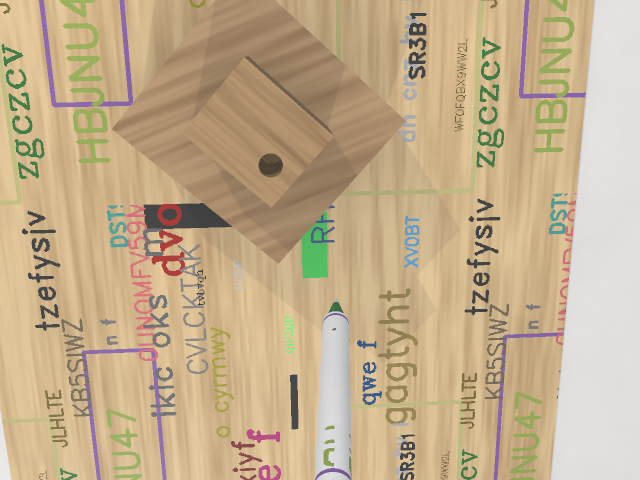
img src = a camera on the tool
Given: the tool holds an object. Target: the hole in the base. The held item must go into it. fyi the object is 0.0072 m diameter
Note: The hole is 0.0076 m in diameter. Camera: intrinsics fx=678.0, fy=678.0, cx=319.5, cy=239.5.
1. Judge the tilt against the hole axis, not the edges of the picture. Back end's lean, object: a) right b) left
b

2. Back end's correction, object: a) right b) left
a

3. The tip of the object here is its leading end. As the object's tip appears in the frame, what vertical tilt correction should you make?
Tip tilted down

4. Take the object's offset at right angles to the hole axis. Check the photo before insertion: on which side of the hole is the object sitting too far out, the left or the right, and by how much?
The right, 18 mm

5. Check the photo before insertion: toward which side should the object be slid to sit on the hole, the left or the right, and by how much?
The left, 18 mm

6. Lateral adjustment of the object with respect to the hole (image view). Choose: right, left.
Left

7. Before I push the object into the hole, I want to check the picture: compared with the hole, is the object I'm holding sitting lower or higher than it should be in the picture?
lower
